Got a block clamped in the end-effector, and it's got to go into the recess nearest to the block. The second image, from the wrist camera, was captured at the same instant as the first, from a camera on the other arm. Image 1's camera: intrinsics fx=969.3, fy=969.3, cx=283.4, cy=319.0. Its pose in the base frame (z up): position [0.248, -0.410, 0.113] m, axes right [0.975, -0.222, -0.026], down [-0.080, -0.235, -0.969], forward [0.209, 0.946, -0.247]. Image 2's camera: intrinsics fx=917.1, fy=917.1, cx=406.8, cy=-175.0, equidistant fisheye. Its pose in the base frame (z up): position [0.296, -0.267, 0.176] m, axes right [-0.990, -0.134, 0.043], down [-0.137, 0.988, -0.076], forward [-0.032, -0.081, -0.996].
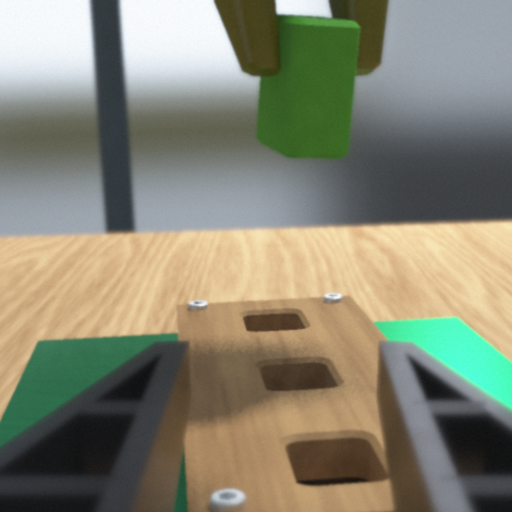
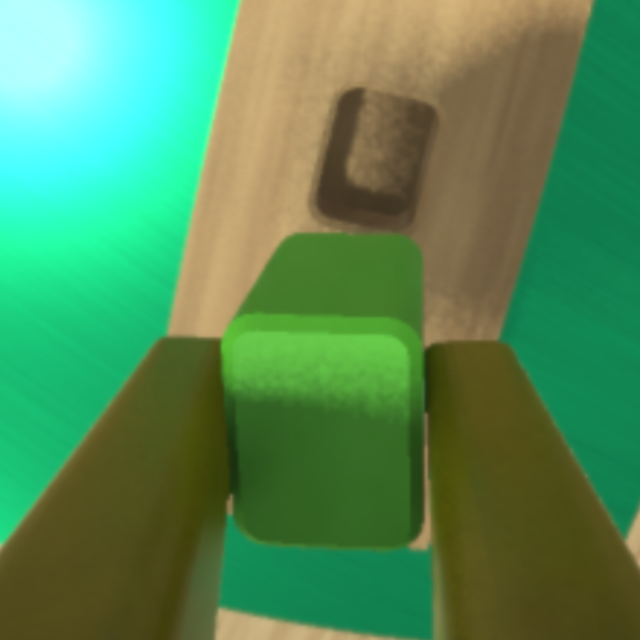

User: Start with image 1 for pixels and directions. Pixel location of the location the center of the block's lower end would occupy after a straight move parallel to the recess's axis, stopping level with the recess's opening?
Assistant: [305, 367]

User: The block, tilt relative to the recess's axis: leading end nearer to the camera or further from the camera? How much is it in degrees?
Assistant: Further, 5 degrees

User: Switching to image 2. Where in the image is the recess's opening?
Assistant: [376, 163]

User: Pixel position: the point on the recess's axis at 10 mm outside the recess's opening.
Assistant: [377, 186]

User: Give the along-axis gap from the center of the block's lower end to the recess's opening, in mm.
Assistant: 43.2 mm

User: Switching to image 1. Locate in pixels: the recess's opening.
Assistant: [297, 372]

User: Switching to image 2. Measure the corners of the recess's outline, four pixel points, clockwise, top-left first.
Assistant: [342, 84], [444, 107], [409, 238], [310, 216]

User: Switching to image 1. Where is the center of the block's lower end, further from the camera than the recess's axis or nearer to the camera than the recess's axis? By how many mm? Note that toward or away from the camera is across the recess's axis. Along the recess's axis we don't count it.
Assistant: Further, 3.9 mm

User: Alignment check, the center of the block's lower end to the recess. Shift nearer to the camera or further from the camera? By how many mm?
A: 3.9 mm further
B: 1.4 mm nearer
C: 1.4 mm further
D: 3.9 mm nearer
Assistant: D

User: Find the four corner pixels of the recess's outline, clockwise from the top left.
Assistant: [257, 361], [324, 357], [340, 385], [267, 390]

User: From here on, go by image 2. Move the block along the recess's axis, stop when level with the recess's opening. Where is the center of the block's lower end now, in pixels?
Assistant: [355, 184]

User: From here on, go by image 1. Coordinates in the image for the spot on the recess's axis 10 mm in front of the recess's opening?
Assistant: [296, 324]

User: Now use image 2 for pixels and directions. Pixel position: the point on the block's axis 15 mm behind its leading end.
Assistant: [335, 392]

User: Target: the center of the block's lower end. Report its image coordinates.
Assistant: [350, 327]

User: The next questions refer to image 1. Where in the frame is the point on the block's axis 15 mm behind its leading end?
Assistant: [307, 69]

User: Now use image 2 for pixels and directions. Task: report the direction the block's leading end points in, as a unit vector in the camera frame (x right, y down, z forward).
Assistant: [0.02, 0.19, 0.98]

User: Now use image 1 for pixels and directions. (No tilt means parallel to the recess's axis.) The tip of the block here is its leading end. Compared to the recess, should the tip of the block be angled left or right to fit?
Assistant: Right.

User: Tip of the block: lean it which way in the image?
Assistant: Right

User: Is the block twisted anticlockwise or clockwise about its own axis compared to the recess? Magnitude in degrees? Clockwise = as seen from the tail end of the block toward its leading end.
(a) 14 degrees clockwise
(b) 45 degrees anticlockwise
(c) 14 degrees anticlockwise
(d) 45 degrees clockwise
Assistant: c

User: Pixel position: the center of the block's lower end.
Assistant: [300, 150]
